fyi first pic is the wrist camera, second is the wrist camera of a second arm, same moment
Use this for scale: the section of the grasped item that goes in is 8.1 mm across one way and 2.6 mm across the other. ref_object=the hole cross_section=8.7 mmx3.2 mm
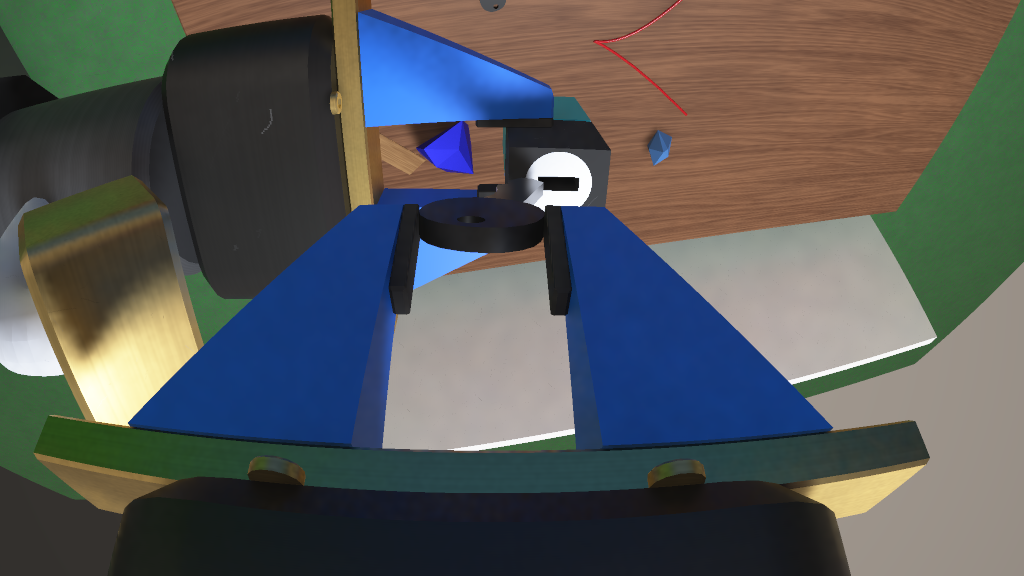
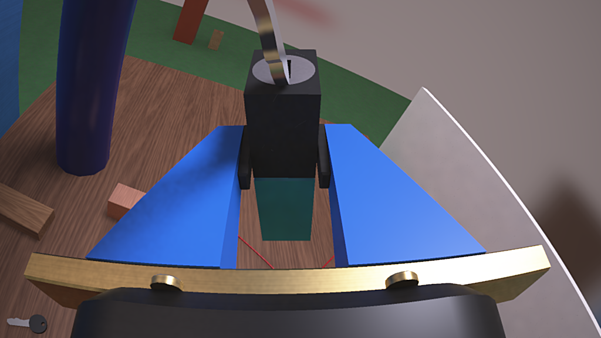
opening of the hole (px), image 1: [558, 183]
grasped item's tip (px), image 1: [526, 184]
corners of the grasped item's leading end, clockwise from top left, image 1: [521, 177], [532, 178], [531, 191], [520, 189]
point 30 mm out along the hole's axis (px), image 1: [578, 249]
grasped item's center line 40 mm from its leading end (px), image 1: [467, 234]
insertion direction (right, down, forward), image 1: [-0.03, -0.52, 0.86]
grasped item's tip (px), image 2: [282, 81]
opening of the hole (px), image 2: [283, 68]
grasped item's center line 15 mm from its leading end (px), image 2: [266, 24]
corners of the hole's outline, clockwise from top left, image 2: [277, 60], [291, 60], [290, 78], [275, 78]
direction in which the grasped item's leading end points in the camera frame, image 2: [0.15, 0.46, 0.87]
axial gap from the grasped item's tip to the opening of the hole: 0.7 mm
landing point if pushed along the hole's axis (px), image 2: [282, 84]
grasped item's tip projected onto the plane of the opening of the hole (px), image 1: [526, 183]
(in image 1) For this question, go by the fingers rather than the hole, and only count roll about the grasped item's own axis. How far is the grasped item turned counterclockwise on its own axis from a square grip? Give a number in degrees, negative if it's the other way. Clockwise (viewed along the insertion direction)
-1
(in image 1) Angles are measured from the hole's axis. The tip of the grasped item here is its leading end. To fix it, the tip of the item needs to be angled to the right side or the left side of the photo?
It needs to be angled to the left side.
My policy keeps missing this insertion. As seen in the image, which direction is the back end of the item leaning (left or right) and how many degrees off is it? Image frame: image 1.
Left, 12 degrees
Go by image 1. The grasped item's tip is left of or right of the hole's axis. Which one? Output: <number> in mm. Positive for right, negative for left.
-6.5
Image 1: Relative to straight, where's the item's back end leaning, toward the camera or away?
It's leaning toward the camera.
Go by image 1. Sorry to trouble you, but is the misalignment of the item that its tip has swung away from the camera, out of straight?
Yes
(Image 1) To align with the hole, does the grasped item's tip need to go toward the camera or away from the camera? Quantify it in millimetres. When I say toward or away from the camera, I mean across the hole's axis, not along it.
away, 1.8 mm
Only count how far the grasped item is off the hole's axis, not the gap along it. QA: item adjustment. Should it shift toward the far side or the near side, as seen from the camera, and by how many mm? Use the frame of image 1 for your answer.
Far side, 1.8 mm
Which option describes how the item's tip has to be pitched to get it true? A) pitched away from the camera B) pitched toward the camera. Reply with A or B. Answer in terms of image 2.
B
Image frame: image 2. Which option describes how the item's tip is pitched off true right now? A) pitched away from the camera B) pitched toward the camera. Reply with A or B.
A
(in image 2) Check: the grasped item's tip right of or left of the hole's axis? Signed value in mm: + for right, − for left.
-0.2
